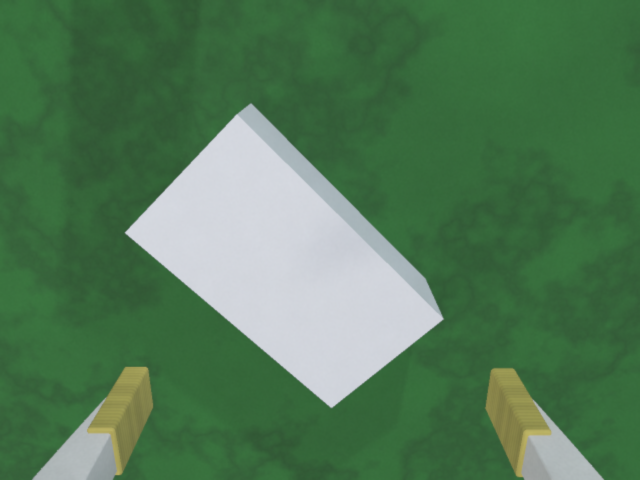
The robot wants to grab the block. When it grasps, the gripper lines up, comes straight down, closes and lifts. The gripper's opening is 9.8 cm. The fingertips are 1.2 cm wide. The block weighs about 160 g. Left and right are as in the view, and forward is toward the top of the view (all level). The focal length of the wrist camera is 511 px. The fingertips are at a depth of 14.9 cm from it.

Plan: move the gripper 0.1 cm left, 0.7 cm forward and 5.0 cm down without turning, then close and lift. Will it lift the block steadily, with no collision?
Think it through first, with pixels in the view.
Open fingertips: (187, 291) and (447, 292)
Their height above the table: 1.7 cm
Way in: clear.
The fingers overlap it by 1.6 cm from their tips.
Width at the pads: 8.4 cm
Once gripped, the pads press on it about 15° from head-on.
Weight: about 160 g
Center of mass: (292, 258), 1.8 cm horizontally from the middle of where it's gripped
The pads can hold that.
Answer: Yes.

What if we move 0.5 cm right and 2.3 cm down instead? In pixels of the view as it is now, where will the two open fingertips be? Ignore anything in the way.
(188, 345) and (483, 346)

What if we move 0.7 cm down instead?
(158, 373) and (480, 374)

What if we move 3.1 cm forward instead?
(136, 292) and (499, 294)

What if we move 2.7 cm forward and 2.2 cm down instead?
(163, 270) and (476, 271)
